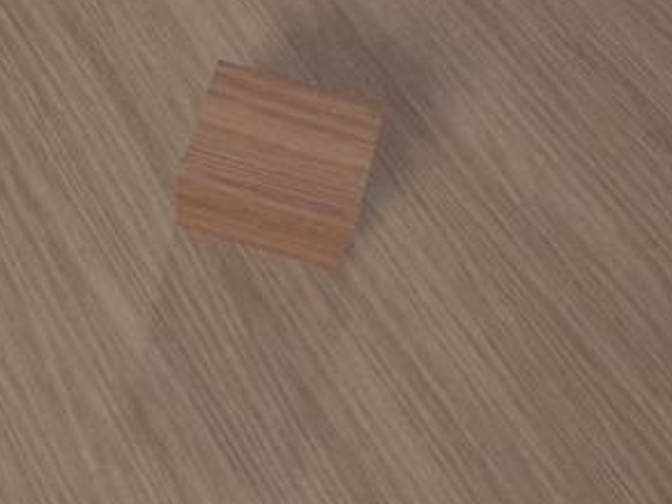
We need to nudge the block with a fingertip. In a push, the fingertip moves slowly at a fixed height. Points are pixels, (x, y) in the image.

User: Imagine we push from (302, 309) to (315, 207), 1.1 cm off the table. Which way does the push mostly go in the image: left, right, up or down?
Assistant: up

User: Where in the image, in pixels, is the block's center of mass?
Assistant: (277, 166)

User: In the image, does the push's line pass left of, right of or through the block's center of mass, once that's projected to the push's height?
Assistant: Right of it

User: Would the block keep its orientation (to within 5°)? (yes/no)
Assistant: no
